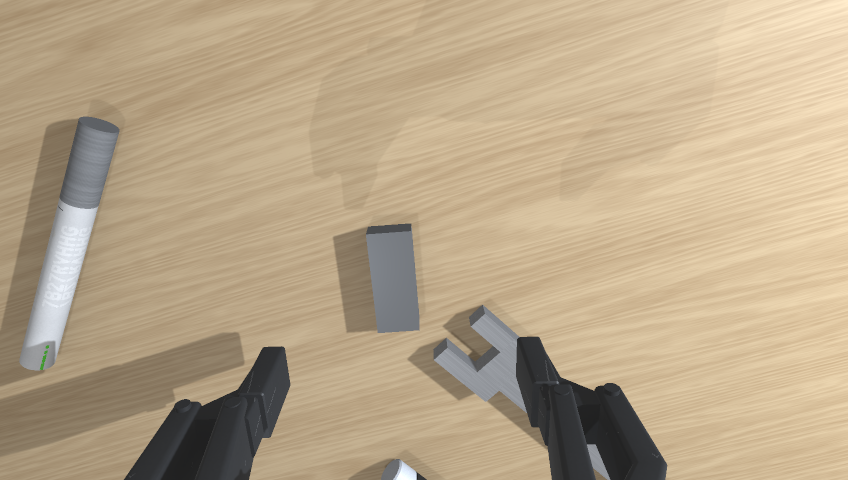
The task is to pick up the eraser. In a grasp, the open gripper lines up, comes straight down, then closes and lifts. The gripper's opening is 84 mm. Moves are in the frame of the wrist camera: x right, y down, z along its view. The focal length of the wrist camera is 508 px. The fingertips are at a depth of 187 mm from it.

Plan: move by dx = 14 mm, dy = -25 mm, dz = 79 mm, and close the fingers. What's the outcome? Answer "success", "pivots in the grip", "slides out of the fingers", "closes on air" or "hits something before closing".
success

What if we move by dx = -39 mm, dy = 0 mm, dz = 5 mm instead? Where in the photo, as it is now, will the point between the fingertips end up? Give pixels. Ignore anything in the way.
[298, 358]

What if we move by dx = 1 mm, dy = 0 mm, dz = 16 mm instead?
[407, 352]

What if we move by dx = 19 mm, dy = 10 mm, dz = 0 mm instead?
[454, 390]
